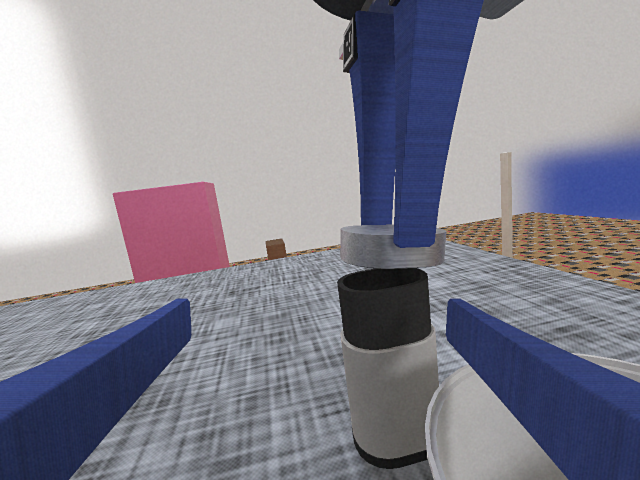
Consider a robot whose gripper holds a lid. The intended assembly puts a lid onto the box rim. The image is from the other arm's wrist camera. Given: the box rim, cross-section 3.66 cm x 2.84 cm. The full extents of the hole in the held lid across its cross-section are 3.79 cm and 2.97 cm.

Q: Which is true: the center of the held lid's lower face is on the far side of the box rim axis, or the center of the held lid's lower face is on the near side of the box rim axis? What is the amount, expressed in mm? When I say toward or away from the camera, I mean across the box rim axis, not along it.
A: far side, 2 mm
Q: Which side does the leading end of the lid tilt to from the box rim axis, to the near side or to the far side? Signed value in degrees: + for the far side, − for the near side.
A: -3
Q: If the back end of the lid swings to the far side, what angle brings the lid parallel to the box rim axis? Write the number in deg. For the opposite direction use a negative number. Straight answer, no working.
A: -3
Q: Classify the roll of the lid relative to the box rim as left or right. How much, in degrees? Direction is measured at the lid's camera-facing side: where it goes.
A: 0°
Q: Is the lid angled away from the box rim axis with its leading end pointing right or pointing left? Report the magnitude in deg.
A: left, 7°
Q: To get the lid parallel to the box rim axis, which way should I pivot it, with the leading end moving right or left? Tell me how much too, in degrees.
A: right, 7°
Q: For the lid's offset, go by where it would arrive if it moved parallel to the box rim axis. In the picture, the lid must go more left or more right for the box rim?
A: More left
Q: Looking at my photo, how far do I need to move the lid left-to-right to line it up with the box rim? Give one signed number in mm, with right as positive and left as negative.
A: -4 mm
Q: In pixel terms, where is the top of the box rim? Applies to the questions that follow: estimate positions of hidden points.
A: [381, 277]
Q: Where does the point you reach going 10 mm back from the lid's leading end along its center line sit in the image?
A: [391, 234]
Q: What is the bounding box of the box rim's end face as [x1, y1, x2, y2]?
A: [337, 265, 427, 292]
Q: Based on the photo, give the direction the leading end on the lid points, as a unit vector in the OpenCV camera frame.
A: [0.00, 0.99, 0.16]
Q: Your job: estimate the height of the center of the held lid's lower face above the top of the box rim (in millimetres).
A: 7 mm
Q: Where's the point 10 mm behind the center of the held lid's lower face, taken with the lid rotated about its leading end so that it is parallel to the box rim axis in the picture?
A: [388, 234]
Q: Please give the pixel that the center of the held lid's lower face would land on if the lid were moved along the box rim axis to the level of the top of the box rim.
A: [392, 275]
